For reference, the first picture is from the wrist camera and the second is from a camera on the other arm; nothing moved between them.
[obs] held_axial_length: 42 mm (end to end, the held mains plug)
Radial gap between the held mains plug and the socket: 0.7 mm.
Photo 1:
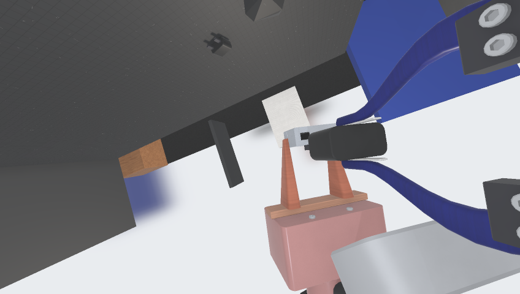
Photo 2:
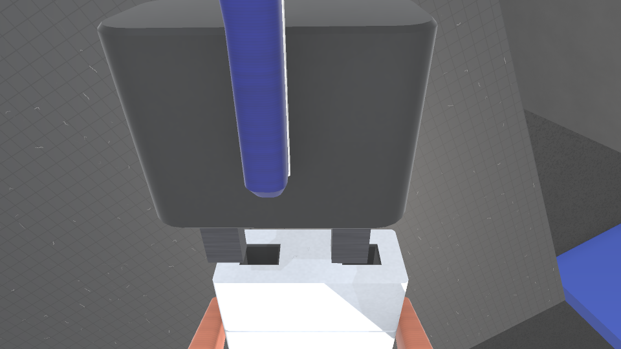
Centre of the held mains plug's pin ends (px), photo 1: (320, 145)
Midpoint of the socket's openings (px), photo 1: (317, 134)
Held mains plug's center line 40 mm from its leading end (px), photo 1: (357, 141)
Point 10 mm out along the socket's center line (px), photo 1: (323, 133)
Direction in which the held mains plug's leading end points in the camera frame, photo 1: [-0.17, 0.07, 0.98]
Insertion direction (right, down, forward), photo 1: [-0.18, 0.07, 0.98]
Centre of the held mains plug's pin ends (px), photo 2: (288, 256)
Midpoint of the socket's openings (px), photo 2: (310, 254)
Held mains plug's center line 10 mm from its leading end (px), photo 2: (285, 214)
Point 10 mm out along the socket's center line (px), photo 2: (310, 220)
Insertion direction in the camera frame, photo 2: [0.00, 0.82, 0.57]
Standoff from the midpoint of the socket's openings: 10 mm
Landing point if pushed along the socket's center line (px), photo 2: (289, 290)
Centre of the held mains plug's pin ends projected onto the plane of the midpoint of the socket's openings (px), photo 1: (314, 146)
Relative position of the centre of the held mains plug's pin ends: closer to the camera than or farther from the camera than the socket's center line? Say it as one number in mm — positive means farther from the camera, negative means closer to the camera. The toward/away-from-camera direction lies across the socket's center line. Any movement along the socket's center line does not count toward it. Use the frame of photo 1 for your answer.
-4
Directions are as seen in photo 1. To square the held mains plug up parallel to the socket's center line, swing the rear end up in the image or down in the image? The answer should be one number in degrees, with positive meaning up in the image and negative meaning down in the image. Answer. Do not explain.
0
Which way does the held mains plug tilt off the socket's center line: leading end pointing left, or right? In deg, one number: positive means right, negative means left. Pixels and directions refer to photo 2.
1
